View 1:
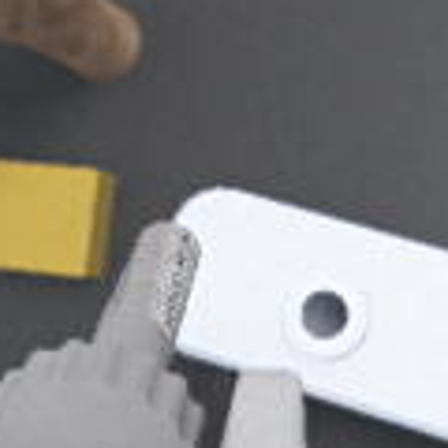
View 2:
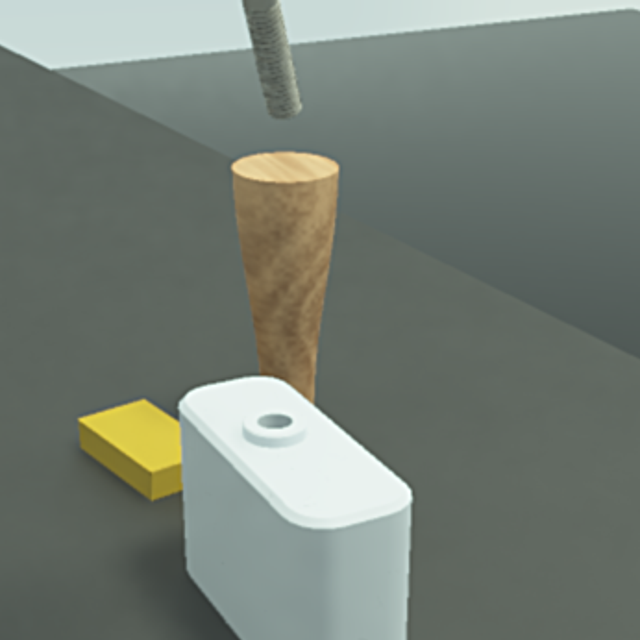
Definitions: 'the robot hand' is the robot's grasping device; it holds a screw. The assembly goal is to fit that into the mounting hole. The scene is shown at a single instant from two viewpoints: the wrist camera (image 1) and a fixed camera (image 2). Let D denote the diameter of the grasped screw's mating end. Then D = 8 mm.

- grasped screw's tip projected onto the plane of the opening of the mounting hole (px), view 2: (287, 416)
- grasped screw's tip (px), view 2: (284, 108)
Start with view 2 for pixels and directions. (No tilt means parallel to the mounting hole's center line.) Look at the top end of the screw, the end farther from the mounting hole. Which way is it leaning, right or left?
Left
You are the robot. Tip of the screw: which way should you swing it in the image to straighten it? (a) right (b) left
b
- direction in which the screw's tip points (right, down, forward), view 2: [0.12, 0.57, 0.81]
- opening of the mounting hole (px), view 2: (274, 421)
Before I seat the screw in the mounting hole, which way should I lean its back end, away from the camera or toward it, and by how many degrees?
Away from the camera, by 27 degrees.
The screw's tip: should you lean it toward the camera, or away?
toward
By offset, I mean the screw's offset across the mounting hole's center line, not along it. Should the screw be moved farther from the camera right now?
No
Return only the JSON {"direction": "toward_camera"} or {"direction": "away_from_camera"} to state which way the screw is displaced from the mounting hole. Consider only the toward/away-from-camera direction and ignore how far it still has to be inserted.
{"direction": "away_from_camera"}
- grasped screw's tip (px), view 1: (168, 251)
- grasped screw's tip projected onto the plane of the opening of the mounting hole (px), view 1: (324, 291)
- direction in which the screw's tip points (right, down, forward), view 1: [0.00, -0.34, 0.94]
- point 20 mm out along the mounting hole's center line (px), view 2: (273, 345)
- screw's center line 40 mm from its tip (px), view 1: (113, 399)
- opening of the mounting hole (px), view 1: (324, 314)
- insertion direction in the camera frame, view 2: [-0.02, 0.89, 0.46]
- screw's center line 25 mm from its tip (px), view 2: (263, 14)
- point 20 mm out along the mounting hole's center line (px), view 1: (293, 309)
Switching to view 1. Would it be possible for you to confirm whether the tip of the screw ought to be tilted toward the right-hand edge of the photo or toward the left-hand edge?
It ought to be tilted toward the right-hand edge.
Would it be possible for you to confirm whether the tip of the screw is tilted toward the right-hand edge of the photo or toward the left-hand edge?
It is tilted toward the left-hand edge.
